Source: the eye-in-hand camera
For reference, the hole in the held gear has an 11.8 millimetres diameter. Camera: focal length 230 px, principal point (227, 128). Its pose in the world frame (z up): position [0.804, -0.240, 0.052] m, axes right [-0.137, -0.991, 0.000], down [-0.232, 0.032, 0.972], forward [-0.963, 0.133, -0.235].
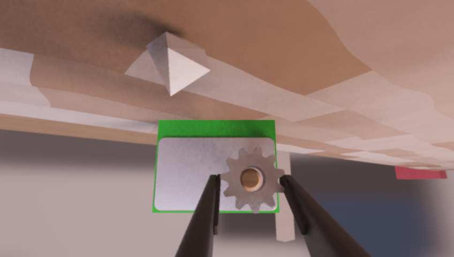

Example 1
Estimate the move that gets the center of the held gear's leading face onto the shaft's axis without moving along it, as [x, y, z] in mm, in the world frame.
[0.0, 0.0, 0.0]
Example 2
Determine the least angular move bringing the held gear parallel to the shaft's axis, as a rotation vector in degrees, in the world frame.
[0, 0, 0]
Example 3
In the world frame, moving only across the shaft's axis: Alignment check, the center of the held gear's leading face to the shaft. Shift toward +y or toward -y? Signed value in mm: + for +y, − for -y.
0
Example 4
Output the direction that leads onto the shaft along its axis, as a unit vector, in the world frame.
[-0.99, 0.14, 0.00]
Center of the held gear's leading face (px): (251, 179)
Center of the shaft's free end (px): (250, 179)
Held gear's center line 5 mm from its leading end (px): (252, 178)
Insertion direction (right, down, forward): [0.00, 0.23, 0.97]
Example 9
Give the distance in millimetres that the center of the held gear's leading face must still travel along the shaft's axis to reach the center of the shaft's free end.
Can't tell exactly from nearly end-on: probably 0 to 7 mm. A side view would help.
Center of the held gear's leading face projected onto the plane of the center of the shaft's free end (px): (250, 179)
